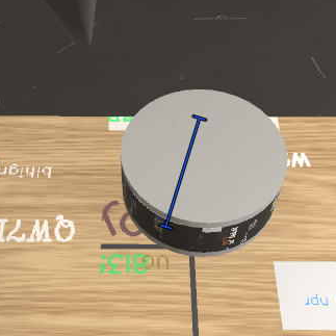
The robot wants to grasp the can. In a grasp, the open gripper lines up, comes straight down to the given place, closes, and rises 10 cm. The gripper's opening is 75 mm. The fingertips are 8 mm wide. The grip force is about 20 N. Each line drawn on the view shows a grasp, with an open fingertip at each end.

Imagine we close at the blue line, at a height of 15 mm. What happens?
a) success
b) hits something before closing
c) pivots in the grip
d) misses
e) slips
b
